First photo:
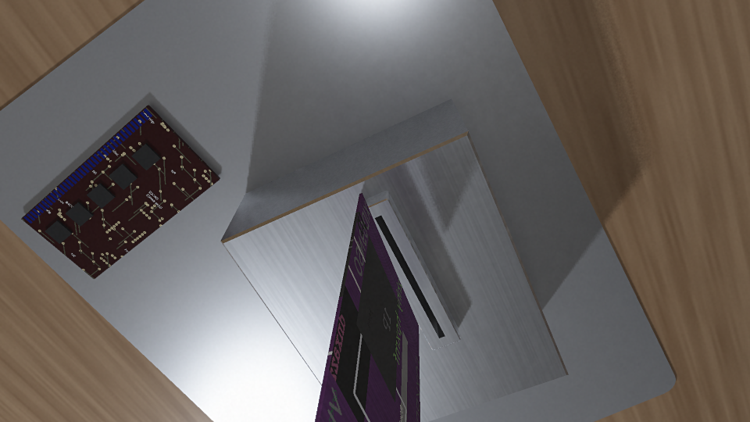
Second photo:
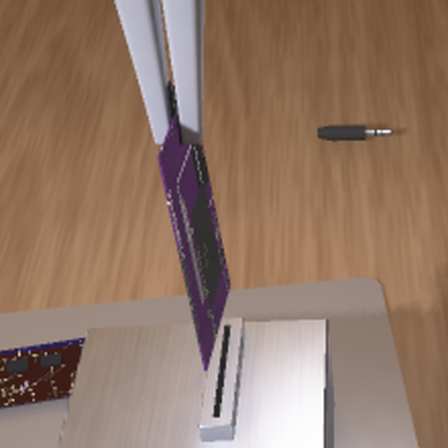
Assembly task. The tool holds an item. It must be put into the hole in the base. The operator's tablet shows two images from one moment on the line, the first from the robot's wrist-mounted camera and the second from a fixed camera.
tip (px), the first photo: (391, 263)
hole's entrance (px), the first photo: (412, 280)
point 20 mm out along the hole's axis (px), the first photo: (416, 315)
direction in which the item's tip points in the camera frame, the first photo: [0.06, -0.48, 0.88]
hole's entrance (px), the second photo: (222, 369)
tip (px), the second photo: (218, 327)
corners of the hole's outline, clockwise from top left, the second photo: (224, 324), (231, 324), (219, 417), (212, 417)
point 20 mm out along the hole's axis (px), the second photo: (216, 323)
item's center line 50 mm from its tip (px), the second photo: (193, 209)
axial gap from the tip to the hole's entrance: 8.5 mm
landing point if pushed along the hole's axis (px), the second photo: (220, 345)
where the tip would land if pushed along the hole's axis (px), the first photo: (390, 250)
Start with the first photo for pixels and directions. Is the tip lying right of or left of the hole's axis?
left
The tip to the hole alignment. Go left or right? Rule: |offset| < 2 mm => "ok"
right
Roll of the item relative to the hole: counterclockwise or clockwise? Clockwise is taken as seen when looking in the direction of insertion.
clockwise
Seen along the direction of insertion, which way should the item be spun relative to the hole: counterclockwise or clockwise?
It should be spun counterclockwise.
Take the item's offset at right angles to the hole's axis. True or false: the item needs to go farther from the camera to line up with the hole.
True
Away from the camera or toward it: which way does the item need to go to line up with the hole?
away
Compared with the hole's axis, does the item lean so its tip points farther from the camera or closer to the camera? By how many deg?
closer, 1.5 degrees
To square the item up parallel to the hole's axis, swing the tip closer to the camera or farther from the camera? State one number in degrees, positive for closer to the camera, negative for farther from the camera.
-1.5
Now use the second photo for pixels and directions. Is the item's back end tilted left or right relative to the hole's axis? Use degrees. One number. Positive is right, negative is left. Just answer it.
-3.9
